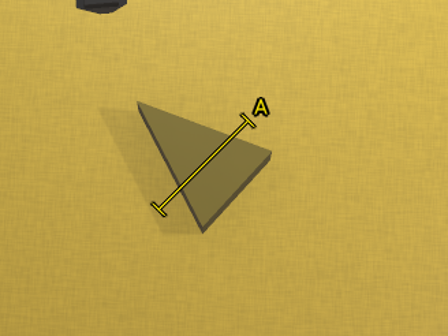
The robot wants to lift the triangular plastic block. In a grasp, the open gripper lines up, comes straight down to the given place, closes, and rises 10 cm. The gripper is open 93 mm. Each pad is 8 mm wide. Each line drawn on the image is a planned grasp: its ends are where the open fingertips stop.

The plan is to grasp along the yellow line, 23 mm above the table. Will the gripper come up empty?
No
